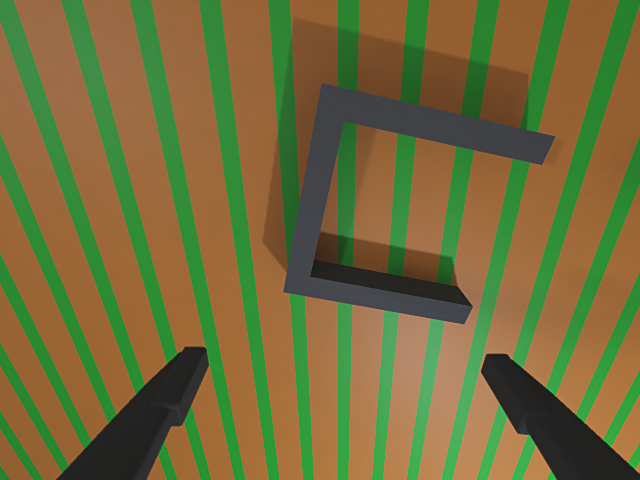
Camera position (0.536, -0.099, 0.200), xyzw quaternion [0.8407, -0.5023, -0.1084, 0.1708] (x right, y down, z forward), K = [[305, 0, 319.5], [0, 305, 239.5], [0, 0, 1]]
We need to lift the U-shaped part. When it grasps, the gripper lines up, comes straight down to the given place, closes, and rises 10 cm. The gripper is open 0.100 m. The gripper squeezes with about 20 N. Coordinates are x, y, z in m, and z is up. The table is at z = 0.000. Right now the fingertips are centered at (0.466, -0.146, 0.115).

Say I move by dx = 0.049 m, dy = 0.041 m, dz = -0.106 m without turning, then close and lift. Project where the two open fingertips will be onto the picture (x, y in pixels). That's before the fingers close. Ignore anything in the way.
(232, 145) and (398, 148)

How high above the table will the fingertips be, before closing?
0.009 m

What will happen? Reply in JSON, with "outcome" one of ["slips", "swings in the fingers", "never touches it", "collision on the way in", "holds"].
{"outcome": "holds"}

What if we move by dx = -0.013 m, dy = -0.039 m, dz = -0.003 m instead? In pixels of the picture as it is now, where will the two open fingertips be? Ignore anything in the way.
(290, 406) and (532, 411)

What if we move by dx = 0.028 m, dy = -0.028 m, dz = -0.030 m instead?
(315, 285) and (542, 290)

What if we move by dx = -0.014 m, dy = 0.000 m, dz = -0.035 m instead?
(223, 322) and (428, 327)

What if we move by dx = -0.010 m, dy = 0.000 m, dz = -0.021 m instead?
(217, 335) and (444, 340)

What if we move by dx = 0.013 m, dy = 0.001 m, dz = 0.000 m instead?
(219, 330) and (505, 336)

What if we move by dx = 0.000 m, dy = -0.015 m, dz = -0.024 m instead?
(258, 327) and (482, 332)

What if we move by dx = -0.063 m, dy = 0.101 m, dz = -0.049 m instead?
(17, 297) and (207, 301)

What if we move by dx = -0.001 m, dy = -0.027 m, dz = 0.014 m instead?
(268, 418) and (562, 425)
